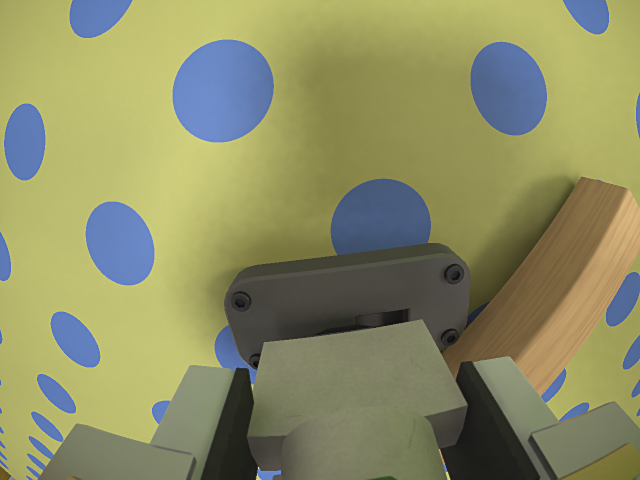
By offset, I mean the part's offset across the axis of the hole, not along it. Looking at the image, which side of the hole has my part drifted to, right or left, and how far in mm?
Left, 10.0 mm
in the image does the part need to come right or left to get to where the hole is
right
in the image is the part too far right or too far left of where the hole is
too far left
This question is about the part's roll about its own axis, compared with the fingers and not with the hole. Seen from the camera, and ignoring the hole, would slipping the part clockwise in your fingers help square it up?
Yes
